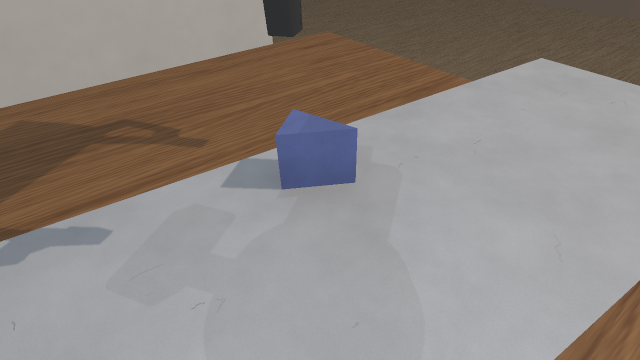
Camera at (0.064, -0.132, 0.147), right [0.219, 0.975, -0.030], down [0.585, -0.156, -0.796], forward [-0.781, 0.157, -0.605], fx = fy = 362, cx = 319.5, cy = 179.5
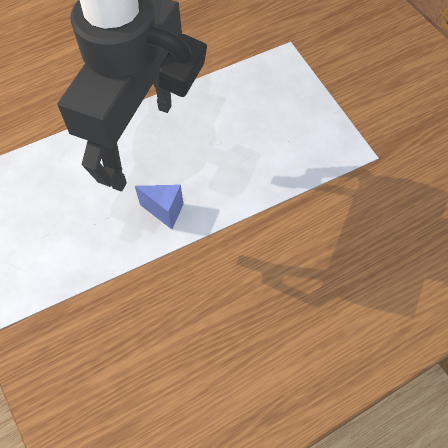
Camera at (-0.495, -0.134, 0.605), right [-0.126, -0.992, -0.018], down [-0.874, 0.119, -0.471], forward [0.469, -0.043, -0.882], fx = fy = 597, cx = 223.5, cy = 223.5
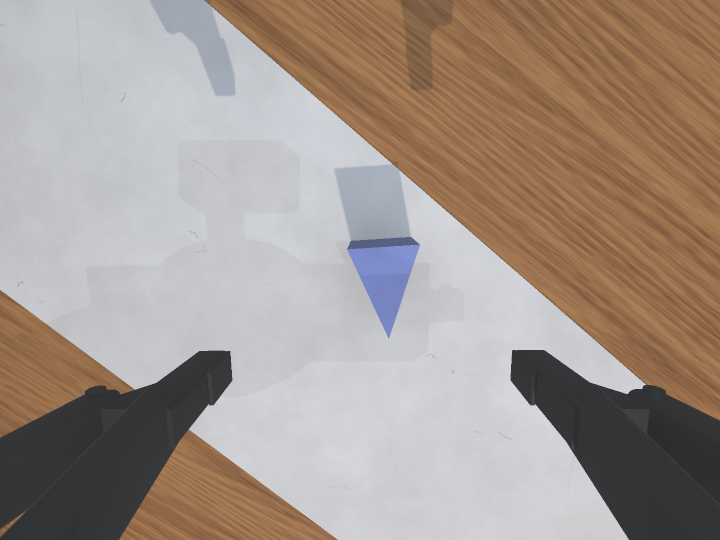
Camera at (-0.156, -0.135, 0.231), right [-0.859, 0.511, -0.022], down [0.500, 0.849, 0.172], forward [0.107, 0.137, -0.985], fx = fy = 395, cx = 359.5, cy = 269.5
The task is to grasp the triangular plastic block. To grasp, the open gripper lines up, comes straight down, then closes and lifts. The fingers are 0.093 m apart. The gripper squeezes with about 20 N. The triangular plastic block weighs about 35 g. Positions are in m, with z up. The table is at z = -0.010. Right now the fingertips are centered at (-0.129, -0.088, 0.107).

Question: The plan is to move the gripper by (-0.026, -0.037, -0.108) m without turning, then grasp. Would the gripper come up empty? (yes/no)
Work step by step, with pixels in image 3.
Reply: Open fingertips: (296, 217) and (455, 216)
Their height above the table: 0.009 m
Way in: clear.
Between the pads: nothing. They close 0.007 m to the side of it.
Answer: yes

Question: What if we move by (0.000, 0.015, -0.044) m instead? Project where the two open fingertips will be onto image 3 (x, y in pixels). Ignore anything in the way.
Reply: (282, 352) and (491, 351)

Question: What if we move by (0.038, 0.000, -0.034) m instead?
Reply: (186, 374) and (401, 374)

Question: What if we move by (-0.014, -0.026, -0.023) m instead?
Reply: (243, 269) and (490, 267)

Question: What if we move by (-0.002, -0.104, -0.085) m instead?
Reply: (178, 129) and (360, 126)
